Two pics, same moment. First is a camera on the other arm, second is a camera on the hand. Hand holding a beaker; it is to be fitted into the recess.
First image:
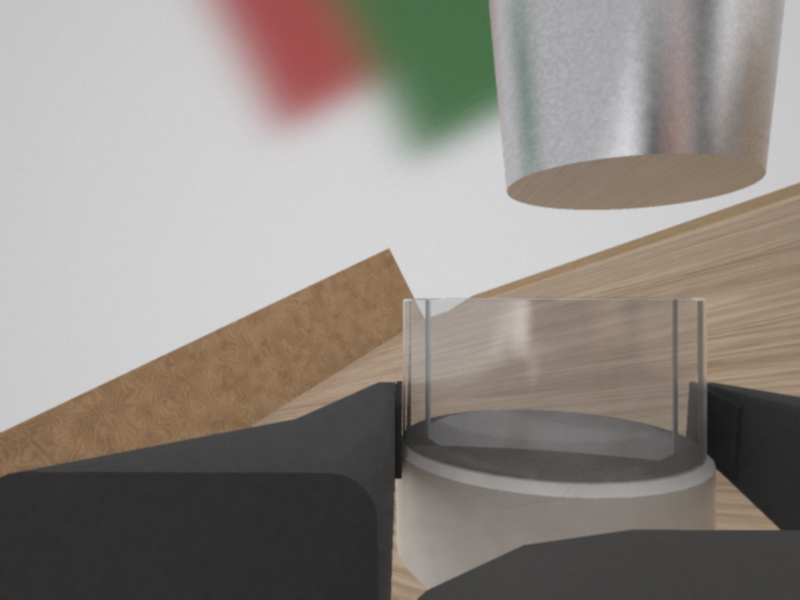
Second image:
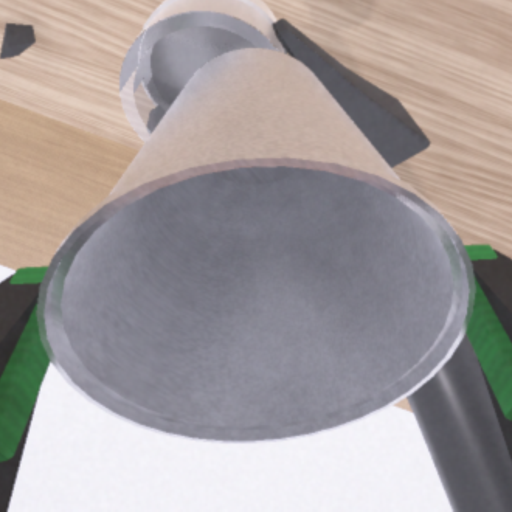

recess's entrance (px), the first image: (544, 299)
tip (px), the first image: (625, 187)
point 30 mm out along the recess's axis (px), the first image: (544, 168)
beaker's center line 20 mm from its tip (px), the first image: (625, 95)
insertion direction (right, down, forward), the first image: [0.00, 1.00, -0.01]
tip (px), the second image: (255, 122)
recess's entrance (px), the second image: (207, 98)
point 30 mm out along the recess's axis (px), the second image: (200, 138)
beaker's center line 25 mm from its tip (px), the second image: (256, 163)
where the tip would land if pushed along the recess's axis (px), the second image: (253, 93)
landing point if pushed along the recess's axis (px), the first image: (625, 298)
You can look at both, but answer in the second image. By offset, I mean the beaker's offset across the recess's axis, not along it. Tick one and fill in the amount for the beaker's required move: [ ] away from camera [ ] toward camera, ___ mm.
Away from camera, 3.7 mm
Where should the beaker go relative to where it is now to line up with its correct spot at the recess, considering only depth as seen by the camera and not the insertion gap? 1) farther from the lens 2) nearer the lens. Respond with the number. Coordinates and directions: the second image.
1
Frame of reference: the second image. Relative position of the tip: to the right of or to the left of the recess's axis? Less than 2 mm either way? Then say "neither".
right
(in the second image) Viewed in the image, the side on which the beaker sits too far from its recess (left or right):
Right
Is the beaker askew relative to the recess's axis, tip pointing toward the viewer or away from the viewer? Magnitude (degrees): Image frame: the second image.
1 degree away
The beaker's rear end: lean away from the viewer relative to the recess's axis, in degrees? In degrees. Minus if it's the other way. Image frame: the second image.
-1
